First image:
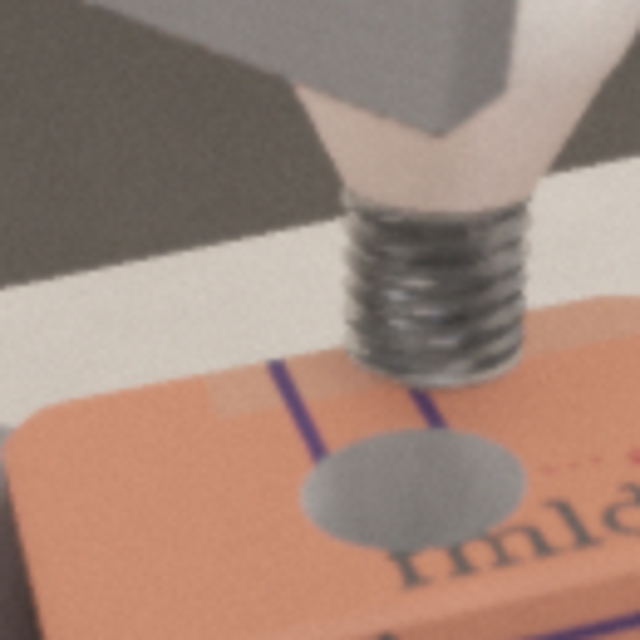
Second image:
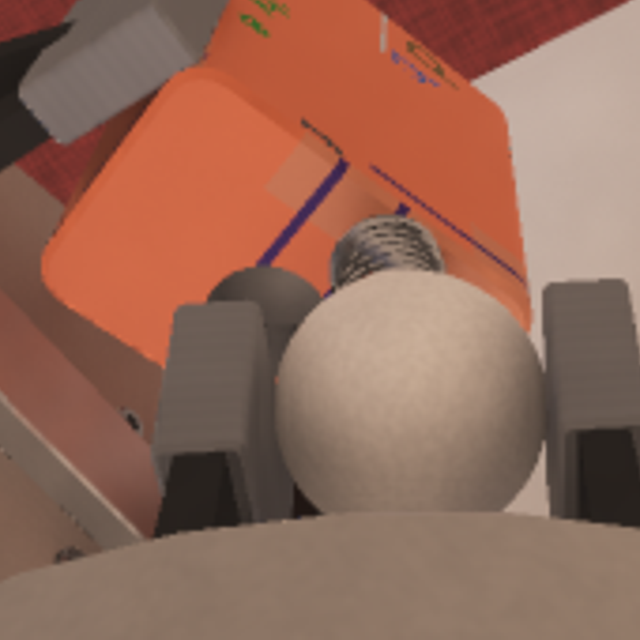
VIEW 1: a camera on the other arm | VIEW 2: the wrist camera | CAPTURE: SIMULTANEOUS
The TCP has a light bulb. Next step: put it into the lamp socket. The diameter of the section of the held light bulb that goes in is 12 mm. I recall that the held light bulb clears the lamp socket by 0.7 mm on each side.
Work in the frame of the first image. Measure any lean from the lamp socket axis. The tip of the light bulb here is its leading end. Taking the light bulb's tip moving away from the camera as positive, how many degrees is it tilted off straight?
-3.0°
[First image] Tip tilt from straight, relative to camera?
3.0° toward the camera.
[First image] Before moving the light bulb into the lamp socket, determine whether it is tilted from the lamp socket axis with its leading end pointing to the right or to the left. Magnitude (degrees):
6.1 degrees left
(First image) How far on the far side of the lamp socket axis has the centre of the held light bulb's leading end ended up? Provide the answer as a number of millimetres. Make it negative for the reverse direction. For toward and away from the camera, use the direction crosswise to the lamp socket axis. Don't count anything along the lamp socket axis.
14.5
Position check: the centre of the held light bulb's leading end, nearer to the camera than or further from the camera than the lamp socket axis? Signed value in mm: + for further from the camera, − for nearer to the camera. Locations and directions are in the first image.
14.5
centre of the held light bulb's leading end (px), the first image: (433, 353)
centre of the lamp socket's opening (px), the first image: (414, 486)
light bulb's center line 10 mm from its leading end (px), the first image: (438, 206)
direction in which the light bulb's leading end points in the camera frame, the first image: [-0.06, 0.84, 0.53]
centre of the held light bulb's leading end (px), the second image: (386, 263)
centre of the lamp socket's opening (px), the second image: (266, 323)
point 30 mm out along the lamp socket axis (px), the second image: (236, 482)
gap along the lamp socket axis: 0.8 mm
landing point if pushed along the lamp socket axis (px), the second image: (386, 260)
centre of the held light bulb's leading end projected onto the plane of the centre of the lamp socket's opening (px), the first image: (434, 364)
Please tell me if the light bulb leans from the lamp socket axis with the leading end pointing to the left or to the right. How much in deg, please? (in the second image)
6.5 degrees left
